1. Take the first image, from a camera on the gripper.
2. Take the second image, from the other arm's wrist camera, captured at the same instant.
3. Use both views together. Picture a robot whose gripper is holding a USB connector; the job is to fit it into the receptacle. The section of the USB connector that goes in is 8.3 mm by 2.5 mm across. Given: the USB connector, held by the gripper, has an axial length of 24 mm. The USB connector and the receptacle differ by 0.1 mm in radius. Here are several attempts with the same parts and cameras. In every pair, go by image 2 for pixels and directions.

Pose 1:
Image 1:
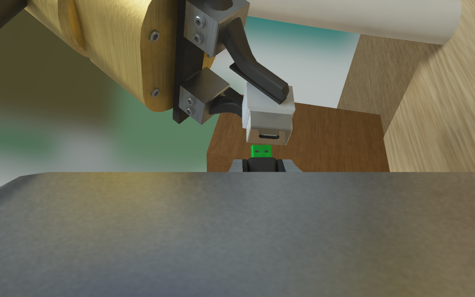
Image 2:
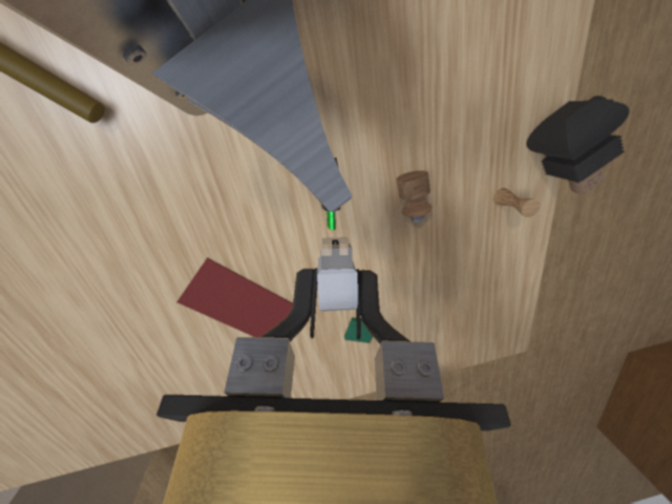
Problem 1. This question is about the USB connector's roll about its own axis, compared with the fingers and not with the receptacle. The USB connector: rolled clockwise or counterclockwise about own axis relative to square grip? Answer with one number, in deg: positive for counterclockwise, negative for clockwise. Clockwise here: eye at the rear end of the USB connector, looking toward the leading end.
0
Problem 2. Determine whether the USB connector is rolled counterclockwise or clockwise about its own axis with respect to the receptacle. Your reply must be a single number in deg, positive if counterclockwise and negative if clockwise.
7
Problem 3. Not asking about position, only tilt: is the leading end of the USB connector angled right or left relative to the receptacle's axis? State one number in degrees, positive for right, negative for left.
0
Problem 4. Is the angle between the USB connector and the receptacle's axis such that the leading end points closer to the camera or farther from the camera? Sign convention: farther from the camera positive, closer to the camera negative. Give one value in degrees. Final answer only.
0
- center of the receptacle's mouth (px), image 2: [335, 242]
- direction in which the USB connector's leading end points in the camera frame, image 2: [0.02, 0.96, 0.28]

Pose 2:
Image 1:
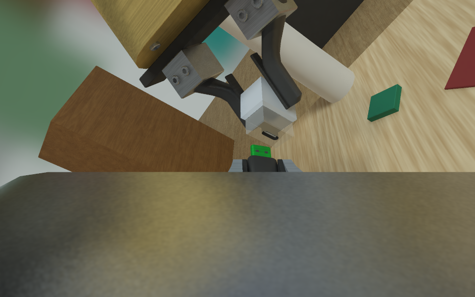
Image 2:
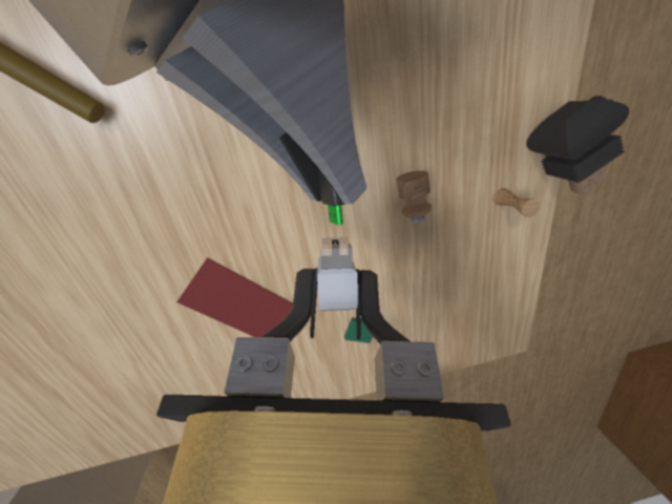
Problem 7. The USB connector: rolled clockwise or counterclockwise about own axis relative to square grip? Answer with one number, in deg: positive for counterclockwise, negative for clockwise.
-14
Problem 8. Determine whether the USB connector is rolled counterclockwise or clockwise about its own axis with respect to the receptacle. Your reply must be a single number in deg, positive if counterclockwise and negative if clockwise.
23
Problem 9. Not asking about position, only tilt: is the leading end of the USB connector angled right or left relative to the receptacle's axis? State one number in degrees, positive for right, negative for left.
5
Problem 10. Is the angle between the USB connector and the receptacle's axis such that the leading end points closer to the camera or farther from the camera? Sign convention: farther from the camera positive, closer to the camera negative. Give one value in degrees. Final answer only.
3
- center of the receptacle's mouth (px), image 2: [335, 242]
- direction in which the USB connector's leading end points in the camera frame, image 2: [0.11, 0.94, 0.33]

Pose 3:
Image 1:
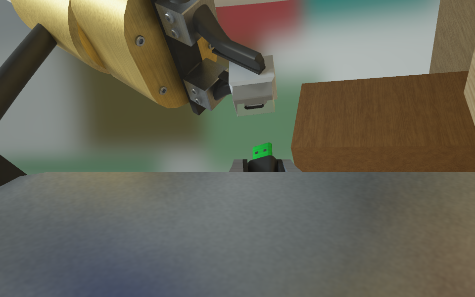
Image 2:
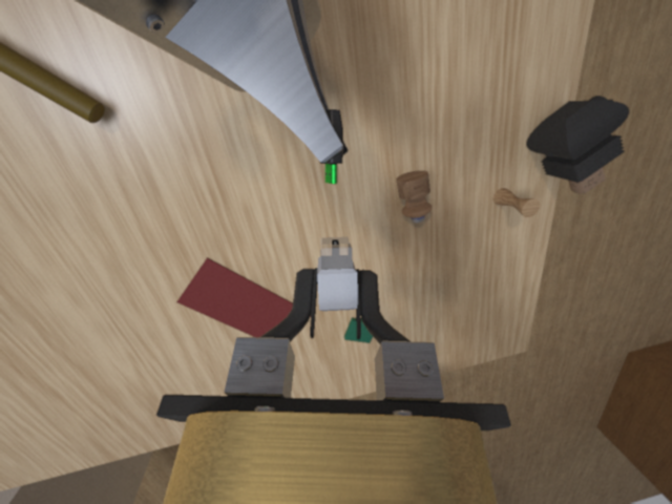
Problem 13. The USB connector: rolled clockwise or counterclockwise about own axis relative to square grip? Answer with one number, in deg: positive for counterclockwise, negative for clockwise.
32
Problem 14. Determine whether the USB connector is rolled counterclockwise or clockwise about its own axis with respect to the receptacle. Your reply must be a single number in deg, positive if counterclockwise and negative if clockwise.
21
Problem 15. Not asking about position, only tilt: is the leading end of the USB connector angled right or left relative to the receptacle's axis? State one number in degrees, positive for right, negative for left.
-2
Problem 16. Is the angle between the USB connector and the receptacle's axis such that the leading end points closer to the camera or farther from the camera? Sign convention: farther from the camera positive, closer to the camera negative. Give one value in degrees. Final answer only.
2
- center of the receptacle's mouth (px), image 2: [335, 242]
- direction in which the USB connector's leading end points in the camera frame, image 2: [-0.01, 0.95, 0.31]

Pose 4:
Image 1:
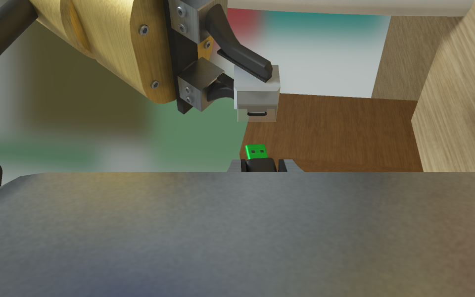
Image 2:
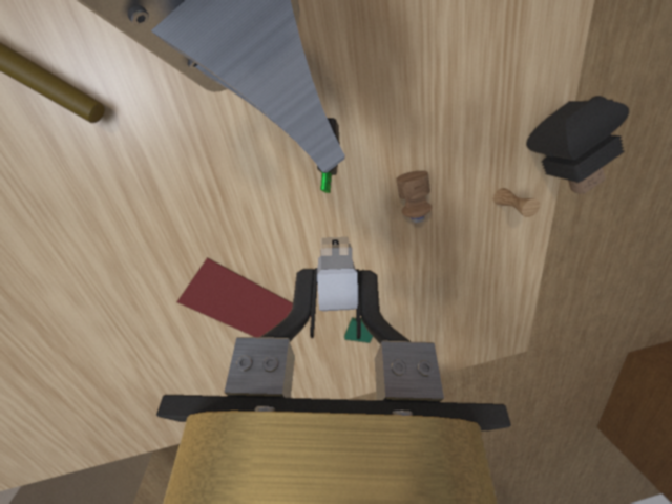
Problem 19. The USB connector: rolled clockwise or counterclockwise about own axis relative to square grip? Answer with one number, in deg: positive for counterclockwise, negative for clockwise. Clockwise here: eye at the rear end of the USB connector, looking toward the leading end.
-15
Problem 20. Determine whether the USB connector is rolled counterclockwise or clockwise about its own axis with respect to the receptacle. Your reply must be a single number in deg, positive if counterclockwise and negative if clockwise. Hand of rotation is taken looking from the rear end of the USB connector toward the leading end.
-14
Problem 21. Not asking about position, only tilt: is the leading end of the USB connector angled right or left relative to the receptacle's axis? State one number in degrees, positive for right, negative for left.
-7
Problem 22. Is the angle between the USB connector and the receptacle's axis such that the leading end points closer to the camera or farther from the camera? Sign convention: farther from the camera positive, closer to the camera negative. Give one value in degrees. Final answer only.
-11
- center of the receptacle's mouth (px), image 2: [335, 242]
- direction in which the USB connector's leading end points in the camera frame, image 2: [-0.09, 0.99, 0.08]
